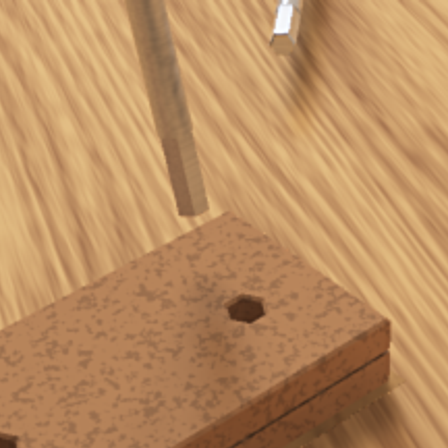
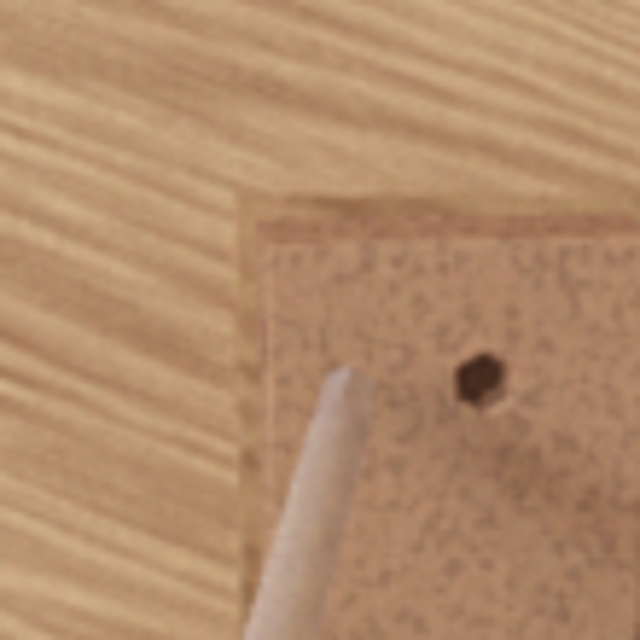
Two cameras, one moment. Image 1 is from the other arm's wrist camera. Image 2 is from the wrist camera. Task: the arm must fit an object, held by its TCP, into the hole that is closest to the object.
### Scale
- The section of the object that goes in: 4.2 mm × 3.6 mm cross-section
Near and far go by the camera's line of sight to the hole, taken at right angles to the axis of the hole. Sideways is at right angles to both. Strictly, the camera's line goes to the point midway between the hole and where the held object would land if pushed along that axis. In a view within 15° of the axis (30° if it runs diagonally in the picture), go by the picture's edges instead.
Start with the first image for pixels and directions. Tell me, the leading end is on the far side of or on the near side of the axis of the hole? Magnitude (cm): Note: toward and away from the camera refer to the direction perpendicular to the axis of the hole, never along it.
0.98 cm to the far side
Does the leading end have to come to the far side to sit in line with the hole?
no
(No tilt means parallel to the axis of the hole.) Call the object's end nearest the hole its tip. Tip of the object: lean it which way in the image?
Left
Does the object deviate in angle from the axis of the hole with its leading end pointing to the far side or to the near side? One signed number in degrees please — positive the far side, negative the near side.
-8
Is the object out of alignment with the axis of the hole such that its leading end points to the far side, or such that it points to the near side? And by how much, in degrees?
8° to the near side
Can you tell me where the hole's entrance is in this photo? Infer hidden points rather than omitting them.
[246, 308]
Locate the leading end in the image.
[193, 209]
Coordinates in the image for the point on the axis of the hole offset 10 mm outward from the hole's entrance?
[241, 237]
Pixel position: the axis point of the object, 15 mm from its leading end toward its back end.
[165, 88]
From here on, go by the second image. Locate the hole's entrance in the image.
[484, 383]
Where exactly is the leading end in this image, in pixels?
[351, 390]
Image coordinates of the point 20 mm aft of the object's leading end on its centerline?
[328, 473]
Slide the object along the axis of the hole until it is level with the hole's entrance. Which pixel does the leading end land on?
[341, 366]
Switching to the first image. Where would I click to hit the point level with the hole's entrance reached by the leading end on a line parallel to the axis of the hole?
[198, 259]
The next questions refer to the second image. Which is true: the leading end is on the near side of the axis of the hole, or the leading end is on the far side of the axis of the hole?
near side
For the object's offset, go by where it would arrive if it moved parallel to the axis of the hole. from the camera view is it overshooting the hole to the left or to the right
to the left
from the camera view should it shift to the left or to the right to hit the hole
to the right
